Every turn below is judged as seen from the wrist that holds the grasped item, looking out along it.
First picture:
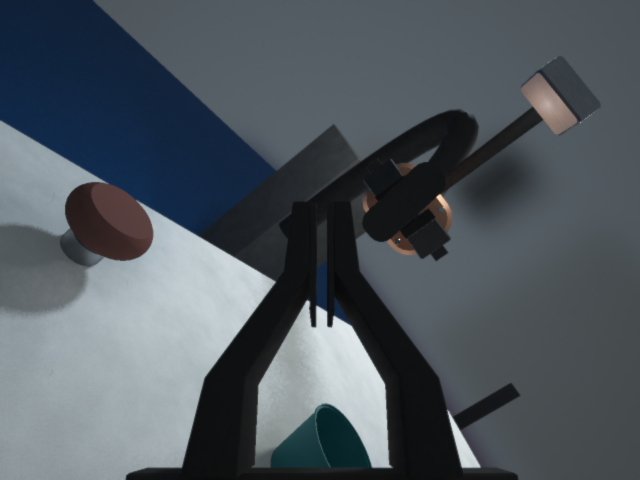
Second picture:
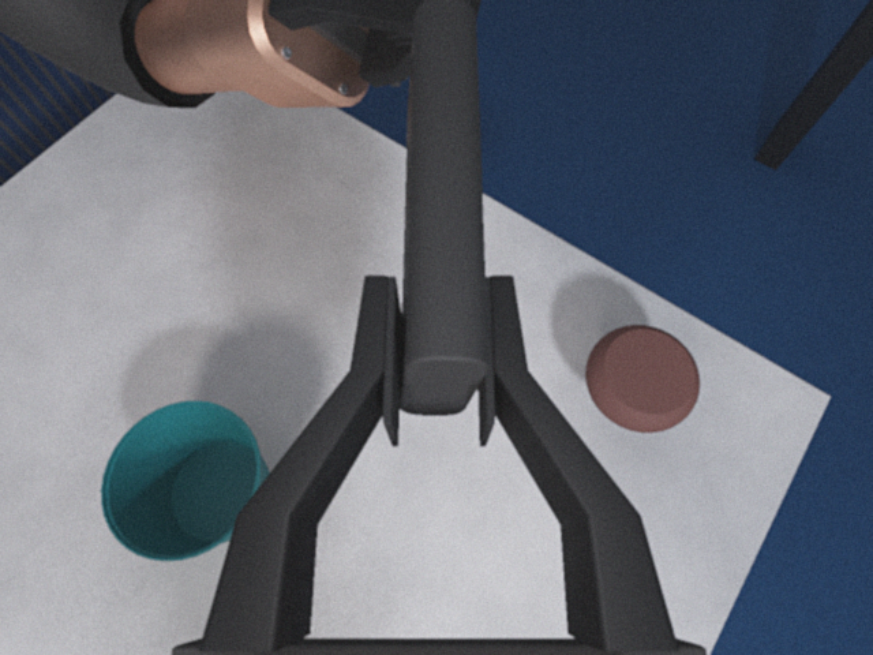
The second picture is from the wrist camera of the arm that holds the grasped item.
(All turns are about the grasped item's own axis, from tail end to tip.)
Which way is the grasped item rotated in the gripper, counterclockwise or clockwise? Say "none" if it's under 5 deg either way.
clockwise
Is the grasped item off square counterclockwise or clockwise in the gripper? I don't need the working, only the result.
clockwise
